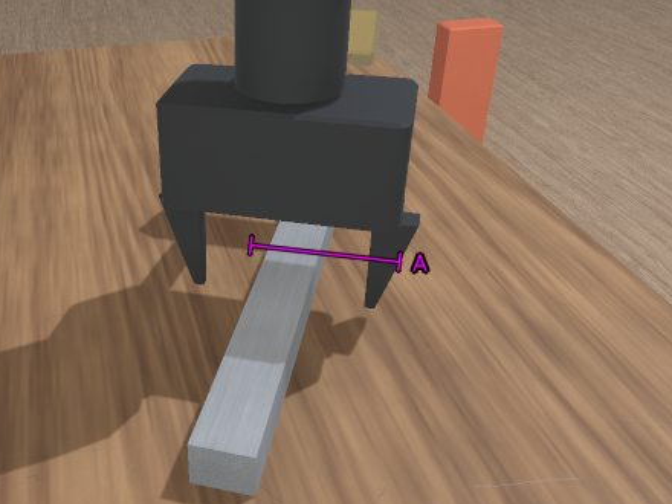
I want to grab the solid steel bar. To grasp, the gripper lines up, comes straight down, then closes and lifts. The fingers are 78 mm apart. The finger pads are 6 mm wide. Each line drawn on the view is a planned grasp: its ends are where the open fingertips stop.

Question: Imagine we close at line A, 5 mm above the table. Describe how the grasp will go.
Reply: It swings in the fingers, since they grip too far from its center of mass.
